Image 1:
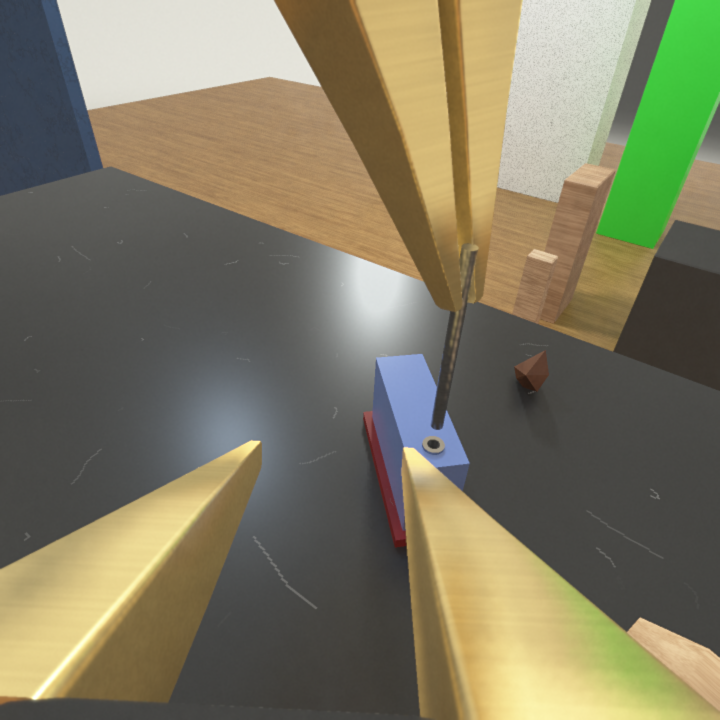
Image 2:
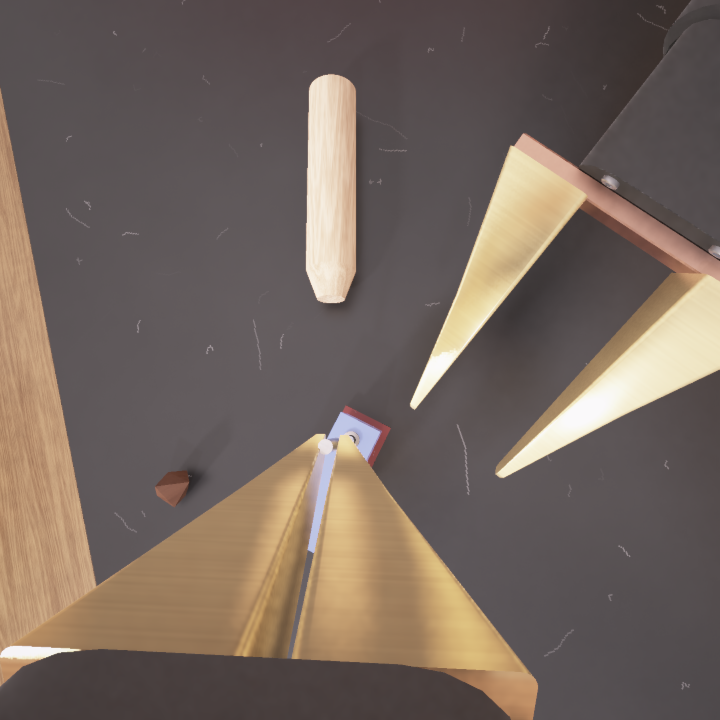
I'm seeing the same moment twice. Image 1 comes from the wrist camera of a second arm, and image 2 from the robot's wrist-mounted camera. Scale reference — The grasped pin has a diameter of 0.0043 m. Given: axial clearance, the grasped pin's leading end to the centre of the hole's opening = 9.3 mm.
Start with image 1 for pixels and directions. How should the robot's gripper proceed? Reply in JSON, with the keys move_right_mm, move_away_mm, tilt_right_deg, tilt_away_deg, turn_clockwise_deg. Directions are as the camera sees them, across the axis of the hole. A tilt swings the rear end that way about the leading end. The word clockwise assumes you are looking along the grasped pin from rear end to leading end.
{"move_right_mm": 0.1, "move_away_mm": 0.0, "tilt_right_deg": 0, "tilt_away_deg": 0, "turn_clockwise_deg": 0}
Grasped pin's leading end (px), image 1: [436, 425]
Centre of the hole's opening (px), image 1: [433, 444]
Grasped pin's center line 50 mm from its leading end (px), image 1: [460, 298]
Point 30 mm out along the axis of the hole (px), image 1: [445, 378]
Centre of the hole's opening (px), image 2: [350, 440]
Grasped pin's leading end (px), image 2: [348, 440]
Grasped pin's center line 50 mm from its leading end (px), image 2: [332, 444]
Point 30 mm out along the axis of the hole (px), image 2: [343, 442]
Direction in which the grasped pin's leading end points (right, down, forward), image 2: [0.08, 0.16, 0.98]
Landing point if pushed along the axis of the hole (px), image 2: [351, 440]
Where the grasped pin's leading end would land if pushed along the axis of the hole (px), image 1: [433, 444]
